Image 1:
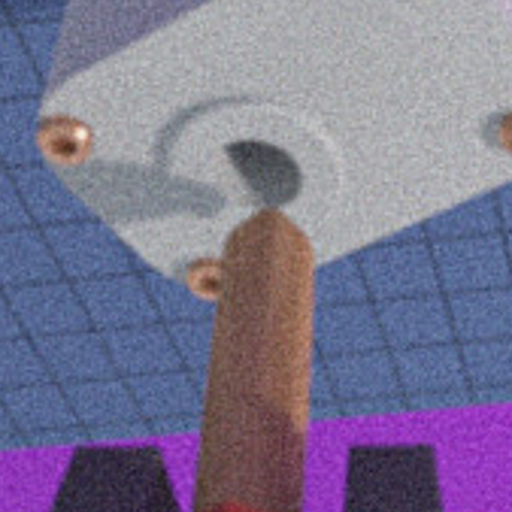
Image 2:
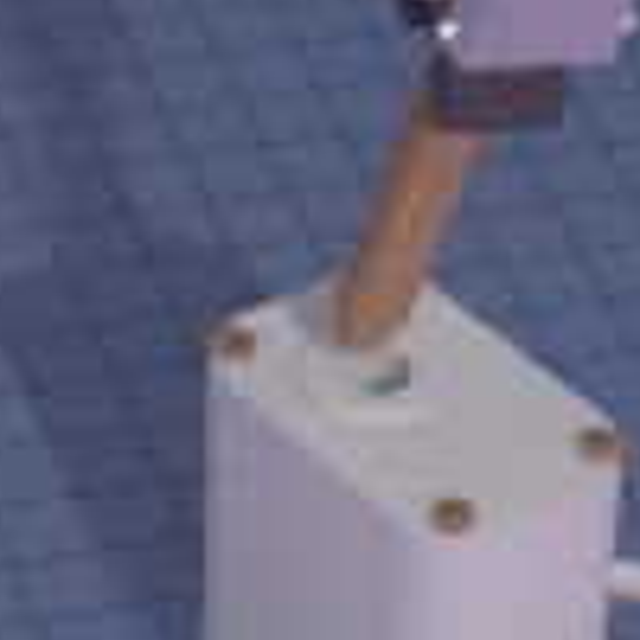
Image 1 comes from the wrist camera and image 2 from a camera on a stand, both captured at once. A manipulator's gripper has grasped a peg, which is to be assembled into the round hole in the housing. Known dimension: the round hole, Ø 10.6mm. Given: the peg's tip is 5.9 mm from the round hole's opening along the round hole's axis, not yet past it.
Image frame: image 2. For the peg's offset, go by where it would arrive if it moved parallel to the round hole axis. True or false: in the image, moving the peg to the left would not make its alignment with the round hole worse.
False
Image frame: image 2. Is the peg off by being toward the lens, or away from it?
Toward the lens, 2.3 mm.
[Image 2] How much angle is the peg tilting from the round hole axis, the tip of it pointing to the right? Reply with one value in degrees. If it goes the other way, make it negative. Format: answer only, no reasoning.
-15
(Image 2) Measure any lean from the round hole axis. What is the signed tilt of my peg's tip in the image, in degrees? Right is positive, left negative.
-15°
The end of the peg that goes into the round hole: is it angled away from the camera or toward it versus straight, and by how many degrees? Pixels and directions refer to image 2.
Away from the camera, 2°
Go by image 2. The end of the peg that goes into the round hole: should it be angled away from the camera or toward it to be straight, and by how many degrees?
Toward the camera, 2°
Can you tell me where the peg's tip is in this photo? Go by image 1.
[270, 229]
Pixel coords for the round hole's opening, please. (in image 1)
[256, 175]
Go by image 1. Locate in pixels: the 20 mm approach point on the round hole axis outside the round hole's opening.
[237, 304]
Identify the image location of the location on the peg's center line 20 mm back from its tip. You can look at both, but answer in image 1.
[263, 325]
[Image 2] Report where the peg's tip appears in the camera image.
[357, 342]
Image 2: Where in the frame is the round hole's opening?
[373, 369]
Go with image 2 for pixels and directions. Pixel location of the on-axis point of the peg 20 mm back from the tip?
[403, 227]
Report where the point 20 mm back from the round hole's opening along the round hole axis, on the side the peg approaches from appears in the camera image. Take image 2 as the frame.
[379, 245]
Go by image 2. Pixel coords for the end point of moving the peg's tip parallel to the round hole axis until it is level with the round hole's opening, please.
[355, 378]
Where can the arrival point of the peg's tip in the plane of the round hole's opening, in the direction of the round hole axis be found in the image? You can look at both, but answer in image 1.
[275, 193]
